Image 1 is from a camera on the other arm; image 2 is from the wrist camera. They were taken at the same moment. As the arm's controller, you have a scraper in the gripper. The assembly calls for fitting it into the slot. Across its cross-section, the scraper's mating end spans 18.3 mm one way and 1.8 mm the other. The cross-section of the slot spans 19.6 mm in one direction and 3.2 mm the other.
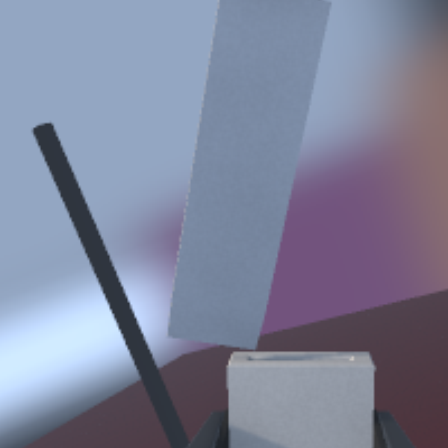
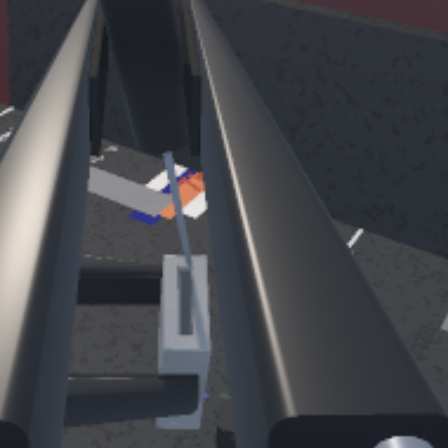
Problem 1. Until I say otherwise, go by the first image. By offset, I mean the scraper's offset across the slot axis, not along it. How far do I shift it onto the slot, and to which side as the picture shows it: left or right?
17.7 mm to the right

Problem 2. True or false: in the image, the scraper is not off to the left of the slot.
False

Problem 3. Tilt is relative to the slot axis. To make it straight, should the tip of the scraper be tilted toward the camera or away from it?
The tip should be tilted 9° toward the camera.

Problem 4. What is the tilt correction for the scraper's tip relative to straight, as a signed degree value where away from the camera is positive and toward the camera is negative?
-9°

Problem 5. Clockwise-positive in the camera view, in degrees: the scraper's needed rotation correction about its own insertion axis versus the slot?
11°

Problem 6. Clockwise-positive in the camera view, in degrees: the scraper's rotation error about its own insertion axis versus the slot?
-11°

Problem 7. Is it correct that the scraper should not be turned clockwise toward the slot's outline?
No

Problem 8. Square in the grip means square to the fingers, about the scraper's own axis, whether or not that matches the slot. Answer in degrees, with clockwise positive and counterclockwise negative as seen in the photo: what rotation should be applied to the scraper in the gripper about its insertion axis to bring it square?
+9°

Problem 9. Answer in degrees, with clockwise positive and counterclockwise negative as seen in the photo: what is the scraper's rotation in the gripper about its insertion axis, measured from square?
-9°

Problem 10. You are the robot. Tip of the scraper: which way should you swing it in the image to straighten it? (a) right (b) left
a

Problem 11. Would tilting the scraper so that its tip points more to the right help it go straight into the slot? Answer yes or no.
yes

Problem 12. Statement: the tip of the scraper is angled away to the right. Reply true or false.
false
